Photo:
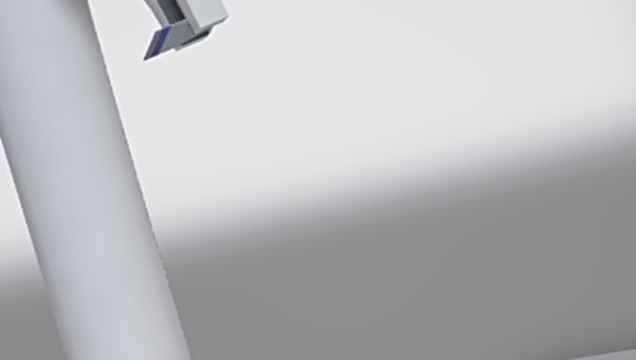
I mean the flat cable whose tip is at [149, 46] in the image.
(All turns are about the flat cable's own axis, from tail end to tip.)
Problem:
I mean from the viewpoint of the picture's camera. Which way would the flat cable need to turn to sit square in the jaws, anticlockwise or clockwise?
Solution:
Clockwise
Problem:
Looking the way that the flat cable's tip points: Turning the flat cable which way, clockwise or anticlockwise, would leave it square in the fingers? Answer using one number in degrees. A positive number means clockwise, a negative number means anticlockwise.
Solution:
-19
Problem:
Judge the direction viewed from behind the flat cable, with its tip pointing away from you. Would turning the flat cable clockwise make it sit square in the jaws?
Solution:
No
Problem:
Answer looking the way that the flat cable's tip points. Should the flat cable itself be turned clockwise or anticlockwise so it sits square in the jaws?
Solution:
Anticlockwise
